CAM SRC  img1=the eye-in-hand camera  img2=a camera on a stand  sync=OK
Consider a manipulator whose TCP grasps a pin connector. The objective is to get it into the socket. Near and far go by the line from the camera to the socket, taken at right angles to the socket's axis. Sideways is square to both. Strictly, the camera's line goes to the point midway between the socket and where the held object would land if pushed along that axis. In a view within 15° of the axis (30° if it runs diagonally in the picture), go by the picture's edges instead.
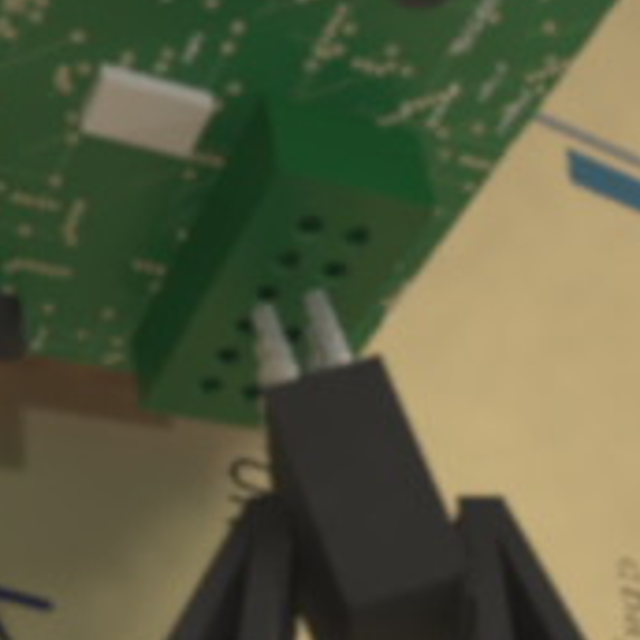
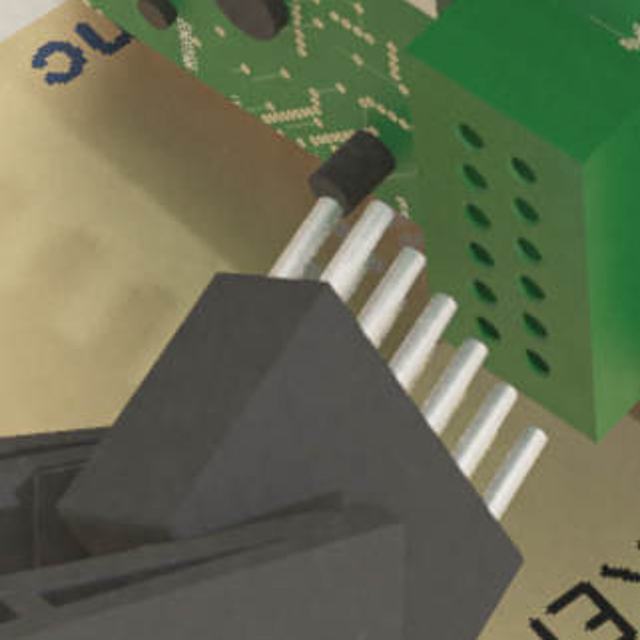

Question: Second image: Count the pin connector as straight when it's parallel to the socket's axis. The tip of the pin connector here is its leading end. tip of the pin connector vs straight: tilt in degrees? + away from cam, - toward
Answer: +5°

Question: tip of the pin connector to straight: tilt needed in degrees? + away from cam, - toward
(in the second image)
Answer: -5°
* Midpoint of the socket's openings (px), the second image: [503, 253]

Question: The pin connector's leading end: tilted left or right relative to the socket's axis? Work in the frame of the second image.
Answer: Left

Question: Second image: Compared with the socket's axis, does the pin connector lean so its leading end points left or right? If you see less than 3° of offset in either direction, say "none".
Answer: Left

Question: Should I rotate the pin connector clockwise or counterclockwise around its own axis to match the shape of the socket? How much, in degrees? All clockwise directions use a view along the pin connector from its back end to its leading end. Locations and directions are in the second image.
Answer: Clockwise, 27°
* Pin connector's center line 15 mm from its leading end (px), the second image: [337, 474]
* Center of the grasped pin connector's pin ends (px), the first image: [290, 377]

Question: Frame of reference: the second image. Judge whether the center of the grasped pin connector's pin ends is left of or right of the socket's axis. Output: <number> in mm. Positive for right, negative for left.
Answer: 0.0
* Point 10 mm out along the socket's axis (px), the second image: [418, 339]
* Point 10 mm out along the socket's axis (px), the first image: [293, 393]
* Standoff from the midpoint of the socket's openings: 8.0 mm
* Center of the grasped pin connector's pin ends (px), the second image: [435, 322]
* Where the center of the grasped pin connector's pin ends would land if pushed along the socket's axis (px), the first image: [279, 316]
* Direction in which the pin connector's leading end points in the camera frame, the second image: [0.46, -0.72, 0.52]
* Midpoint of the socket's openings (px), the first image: [279, 316]
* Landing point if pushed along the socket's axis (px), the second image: [503, 253]

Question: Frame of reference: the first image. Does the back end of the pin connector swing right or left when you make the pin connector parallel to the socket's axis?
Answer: Left

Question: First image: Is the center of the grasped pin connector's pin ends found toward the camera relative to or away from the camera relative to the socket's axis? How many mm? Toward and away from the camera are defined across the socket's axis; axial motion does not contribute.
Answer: 0.0 mm
